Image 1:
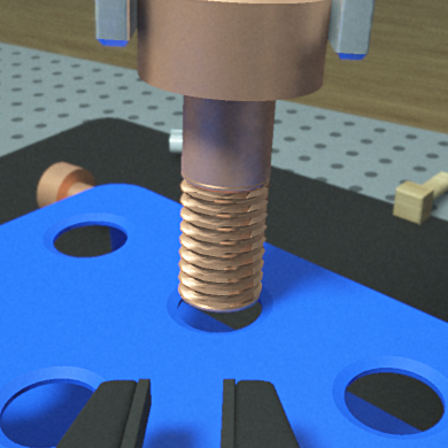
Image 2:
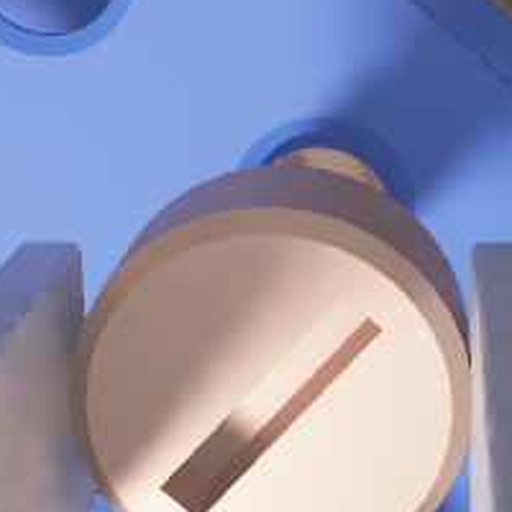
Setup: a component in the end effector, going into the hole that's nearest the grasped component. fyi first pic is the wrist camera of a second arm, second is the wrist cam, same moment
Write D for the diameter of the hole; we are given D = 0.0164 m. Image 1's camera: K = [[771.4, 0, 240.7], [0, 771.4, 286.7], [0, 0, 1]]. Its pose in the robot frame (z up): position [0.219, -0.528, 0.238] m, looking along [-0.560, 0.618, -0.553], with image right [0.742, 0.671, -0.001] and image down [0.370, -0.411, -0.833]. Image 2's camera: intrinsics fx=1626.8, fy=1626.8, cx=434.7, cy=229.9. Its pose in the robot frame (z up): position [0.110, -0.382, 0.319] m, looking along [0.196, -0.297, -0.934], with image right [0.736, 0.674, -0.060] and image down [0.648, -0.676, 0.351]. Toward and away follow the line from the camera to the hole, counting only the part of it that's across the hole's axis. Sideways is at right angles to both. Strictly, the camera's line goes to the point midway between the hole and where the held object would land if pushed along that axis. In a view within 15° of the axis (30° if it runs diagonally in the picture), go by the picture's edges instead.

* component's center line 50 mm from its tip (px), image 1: (233, 18)
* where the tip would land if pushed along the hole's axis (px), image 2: (323, 208)
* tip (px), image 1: (219, 293)
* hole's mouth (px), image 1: (219, 302)
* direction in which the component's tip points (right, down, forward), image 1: [-0.06, 0.88, 0.47]
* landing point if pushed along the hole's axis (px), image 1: (219, 303)
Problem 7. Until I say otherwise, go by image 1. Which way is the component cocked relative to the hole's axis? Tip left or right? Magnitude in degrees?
left, 4 degrees
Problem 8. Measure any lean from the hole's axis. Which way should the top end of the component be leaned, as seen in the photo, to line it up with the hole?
Left
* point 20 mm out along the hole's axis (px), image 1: (217, 210)
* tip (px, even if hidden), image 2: (320, 215)
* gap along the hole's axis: 2.3 mm
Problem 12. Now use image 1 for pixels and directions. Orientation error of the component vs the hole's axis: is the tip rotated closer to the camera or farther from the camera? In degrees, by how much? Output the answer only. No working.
closer, 5 degrees
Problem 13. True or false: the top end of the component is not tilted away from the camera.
False
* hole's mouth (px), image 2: (323, 206)
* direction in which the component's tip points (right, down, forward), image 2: [0.00, -0.27, 0.96]
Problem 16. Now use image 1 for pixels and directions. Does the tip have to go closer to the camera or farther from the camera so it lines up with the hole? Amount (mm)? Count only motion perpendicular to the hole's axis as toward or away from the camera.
farther, 0.2 mm
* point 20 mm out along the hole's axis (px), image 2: (297, 276)
